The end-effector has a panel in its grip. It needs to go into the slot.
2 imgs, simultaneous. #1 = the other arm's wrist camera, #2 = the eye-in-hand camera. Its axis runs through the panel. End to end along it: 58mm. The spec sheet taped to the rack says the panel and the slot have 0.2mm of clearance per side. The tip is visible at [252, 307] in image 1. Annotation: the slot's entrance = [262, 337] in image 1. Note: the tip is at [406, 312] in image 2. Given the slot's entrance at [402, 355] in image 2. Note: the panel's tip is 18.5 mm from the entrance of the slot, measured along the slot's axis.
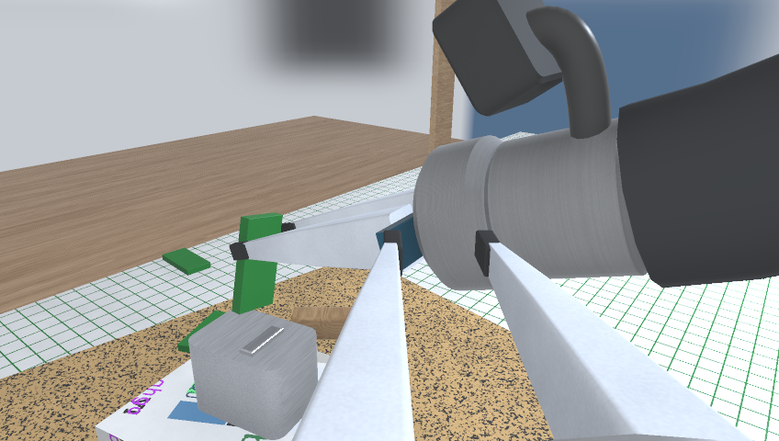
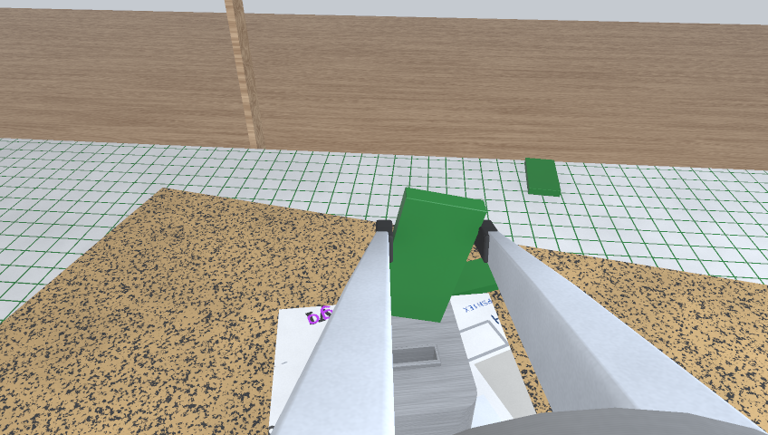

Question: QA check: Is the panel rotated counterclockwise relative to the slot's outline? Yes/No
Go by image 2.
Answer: No
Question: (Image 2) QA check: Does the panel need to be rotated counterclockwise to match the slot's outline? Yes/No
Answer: Yes
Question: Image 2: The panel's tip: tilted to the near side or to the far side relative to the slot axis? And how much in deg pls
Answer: Far side, 1 degree
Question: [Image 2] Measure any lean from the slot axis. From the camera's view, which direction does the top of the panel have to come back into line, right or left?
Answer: Left
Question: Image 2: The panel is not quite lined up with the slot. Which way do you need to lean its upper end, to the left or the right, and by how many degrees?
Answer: To the left, 12°
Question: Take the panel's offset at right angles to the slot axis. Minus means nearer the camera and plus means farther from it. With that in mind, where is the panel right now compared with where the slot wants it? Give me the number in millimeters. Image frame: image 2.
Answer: +7 mm
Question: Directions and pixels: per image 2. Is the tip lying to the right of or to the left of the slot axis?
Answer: Right
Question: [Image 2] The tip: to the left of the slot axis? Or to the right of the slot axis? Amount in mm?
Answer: Right, 1 mm
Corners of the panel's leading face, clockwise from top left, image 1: [231, 311], [265, 300], [272, 303], [239, 314]
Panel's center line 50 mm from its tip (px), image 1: [261, 228]
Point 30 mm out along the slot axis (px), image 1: [258, 294]
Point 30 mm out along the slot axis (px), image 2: [404, 305]
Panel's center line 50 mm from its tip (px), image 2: [439, 217]
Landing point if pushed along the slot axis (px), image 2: [405, 342]
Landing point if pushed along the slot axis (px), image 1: [255, 333]
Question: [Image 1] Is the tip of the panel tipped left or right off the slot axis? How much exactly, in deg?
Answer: Left, 10 degrees
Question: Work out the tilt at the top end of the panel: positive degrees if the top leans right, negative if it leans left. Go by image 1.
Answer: +10°
